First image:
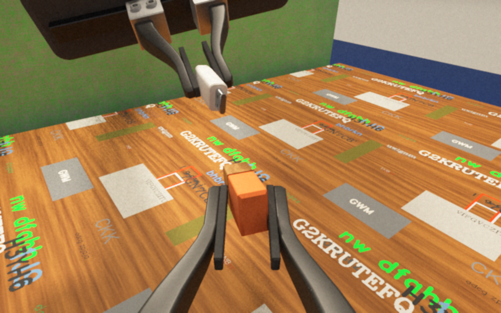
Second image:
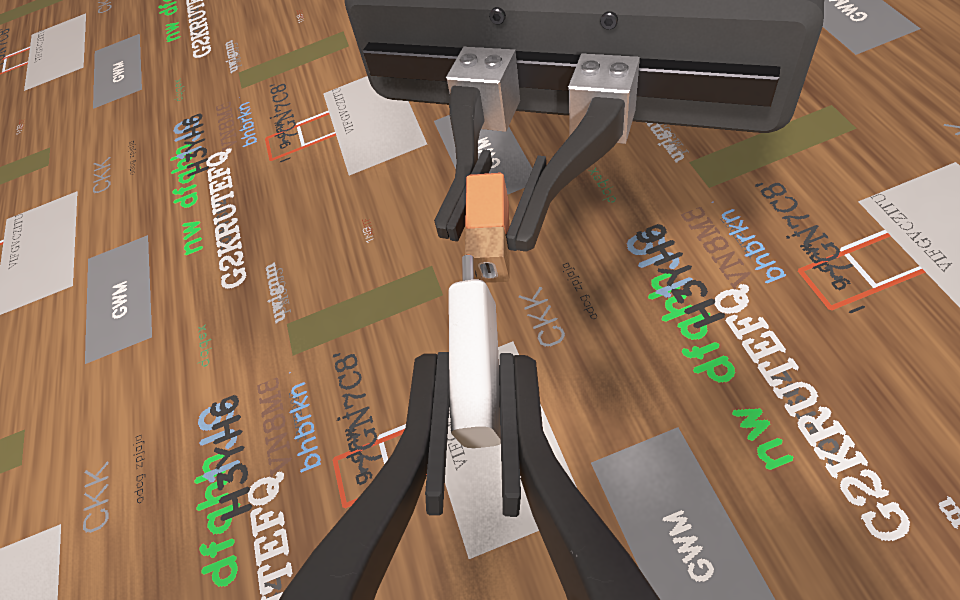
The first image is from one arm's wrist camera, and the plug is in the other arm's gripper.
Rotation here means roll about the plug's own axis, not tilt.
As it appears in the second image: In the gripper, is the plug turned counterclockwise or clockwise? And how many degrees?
Counterclockwise, 15.7°
